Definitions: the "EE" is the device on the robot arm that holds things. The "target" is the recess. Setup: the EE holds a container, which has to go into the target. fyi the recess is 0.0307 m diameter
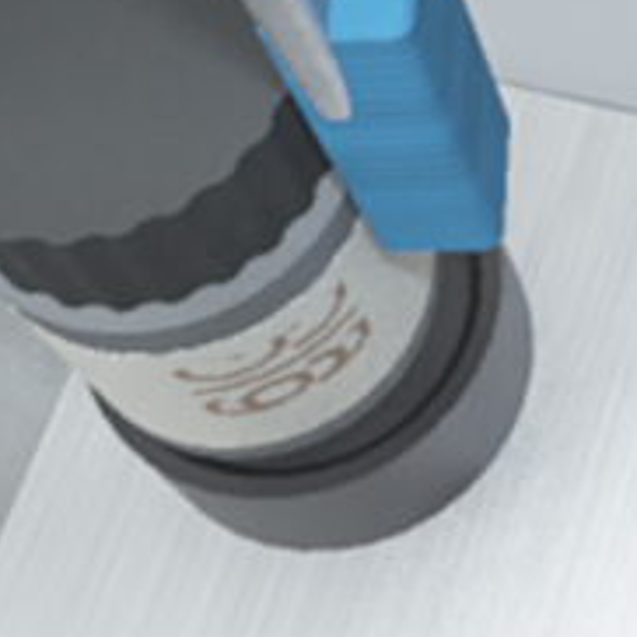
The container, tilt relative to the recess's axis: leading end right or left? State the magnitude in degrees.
Left, 1°

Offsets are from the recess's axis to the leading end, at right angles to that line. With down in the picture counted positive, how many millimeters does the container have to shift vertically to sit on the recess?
-4 mm

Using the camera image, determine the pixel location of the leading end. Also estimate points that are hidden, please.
[266, 293]

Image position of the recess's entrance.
[291, 292]

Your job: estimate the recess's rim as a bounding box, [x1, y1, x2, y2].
[113, 134, 466, 461]

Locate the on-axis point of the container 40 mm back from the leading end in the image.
[111, 79]

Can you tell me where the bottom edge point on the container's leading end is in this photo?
[246, 440]

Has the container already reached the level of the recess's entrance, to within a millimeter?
No

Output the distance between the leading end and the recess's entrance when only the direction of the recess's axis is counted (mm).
10 mm

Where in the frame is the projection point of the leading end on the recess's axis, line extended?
[259, 248]

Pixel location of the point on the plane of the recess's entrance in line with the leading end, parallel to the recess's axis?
[298, 336]
